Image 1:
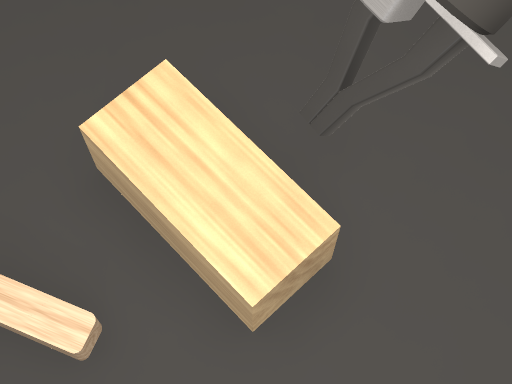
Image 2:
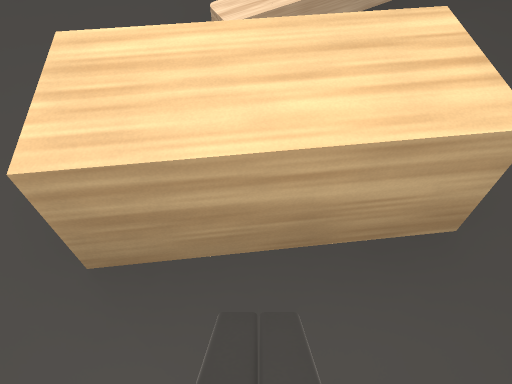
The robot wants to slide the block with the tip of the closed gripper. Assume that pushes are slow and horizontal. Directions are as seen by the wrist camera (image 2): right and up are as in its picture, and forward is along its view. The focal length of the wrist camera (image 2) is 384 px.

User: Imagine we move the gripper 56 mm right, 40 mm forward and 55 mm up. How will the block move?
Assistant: It slides, and turns counterclockwise by about 20° (seen from above).

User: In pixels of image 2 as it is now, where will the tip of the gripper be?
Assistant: [427, 126]

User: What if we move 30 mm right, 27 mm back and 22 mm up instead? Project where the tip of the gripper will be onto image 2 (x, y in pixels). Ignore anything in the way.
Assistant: [452, 265]

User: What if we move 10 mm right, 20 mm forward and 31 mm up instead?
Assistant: [292, 202]

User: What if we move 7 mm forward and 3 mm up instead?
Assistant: [258, 316]
